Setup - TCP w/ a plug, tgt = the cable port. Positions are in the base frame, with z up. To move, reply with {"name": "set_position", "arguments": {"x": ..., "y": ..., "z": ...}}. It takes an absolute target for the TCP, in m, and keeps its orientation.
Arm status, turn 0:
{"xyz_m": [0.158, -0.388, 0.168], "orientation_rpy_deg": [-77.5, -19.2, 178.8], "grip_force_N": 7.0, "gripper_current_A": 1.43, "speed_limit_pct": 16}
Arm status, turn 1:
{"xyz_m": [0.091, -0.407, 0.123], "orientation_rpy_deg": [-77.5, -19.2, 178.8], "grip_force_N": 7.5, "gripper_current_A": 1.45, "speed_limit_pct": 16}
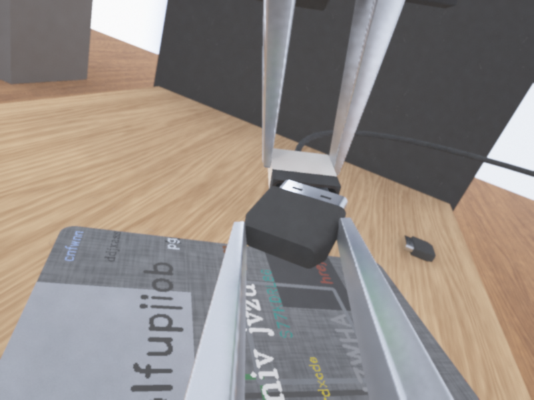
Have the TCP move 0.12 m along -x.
{"name": "set_position", "arguments": {"x": -0.029, "y": -0.407, "z": 0.123}}
